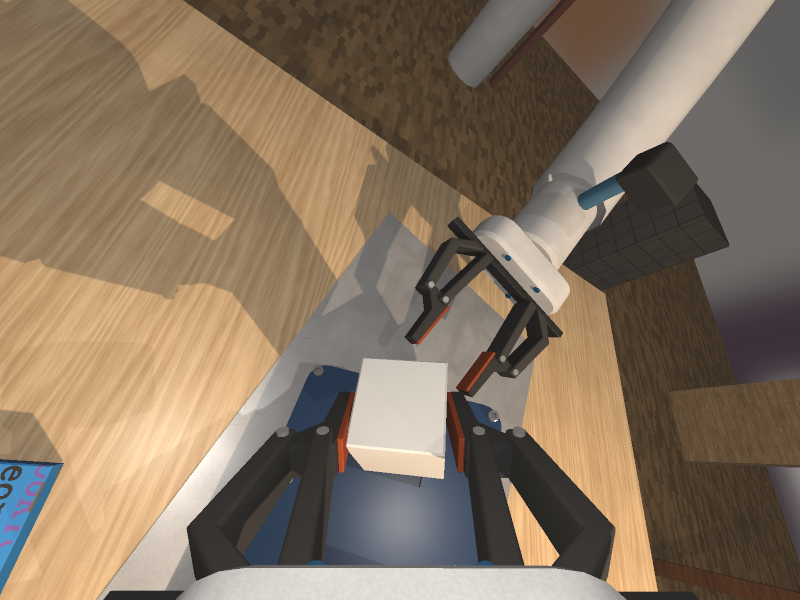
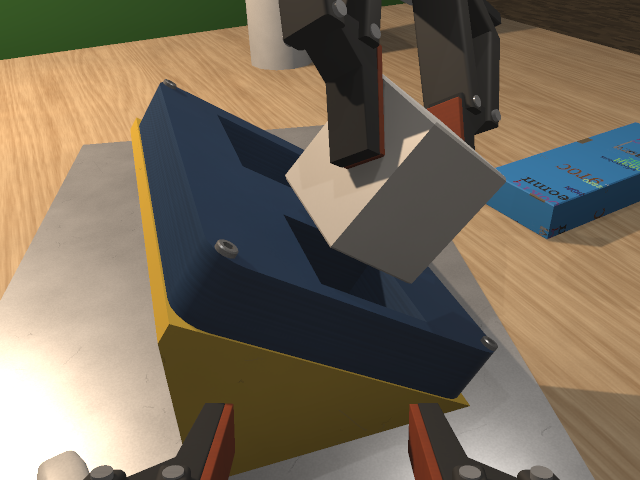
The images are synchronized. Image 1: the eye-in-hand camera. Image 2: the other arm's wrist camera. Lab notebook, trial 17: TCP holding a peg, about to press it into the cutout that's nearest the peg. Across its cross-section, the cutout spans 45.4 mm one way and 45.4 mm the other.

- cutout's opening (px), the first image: (390, 432)
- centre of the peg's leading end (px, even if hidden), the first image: (407, 433)
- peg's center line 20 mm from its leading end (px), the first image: (404, 421)
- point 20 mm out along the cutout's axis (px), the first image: (389, 423)
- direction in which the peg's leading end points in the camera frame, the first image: [0.09, 0.61, 0.78]
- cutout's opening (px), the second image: (352, 266)
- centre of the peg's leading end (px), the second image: (346, 230)
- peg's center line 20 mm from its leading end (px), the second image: (384, 186)
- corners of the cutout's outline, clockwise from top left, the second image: (283, 214), (376, 253), (426, 322), (321, 284)
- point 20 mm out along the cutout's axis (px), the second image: (383, 220)
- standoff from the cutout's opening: 11 mm
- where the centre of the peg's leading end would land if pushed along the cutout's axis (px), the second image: (329, 256)
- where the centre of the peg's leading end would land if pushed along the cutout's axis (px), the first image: (407, 437)
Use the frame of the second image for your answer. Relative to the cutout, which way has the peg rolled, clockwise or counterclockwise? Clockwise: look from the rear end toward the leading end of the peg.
counterclockwise
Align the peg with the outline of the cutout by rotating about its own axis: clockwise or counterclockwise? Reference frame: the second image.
clockwise
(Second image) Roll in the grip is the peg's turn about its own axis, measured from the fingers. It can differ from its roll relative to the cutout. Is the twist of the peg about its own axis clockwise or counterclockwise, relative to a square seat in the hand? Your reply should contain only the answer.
clockwise
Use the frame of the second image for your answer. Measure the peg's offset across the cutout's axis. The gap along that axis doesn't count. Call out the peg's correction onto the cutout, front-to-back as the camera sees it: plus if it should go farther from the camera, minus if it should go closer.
+5 mm
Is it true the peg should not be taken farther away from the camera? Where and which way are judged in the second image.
No
